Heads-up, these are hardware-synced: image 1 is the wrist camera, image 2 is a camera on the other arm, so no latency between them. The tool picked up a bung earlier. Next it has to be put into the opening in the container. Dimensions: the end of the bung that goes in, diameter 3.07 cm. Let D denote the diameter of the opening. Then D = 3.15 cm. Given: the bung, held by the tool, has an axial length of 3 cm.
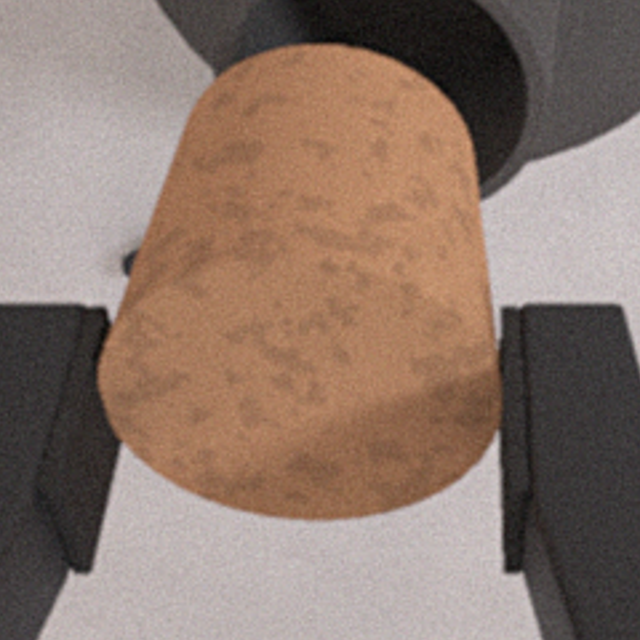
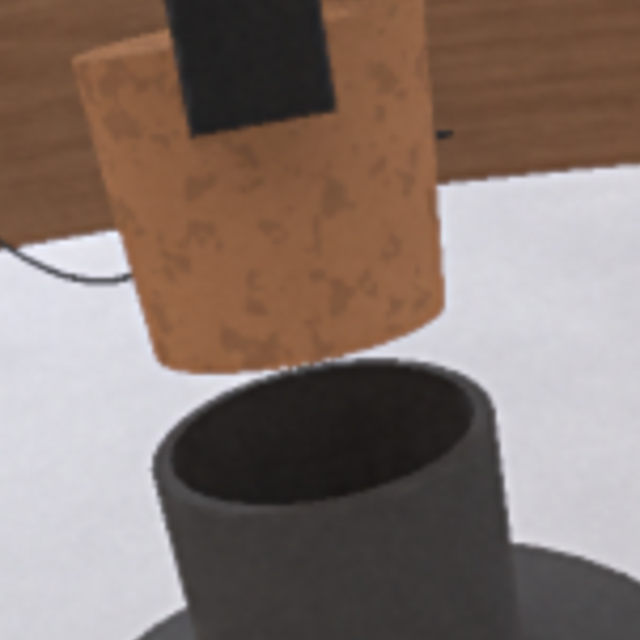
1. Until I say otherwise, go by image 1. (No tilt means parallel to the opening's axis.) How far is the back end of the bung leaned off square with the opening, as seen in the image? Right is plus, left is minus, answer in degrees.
6.6°
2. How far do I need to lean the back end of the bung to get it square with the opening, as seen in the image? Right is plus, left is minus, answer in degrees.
-6.6°
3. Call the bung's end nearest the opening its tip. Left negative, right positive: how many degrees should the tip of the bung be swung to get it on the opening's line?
6.6°
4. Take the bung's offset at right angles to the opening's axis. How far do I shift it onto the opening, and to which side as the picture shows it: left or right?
3 mm to the right
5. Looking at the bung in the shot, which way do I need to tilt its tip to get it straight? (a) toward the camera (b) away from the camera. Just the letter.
a
